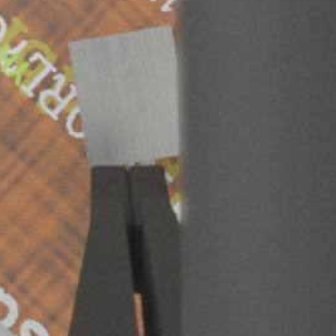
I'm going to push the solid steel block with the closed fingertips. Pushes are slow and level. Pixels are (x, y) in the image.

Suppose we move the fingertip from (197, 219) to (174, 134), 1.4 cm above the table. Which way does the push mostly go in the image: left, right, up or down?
up

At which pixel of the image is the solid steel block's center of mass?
(128, 96)

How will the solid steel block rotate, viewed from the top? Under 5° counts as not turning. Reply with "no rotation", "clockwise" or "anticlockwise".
anticlockwise
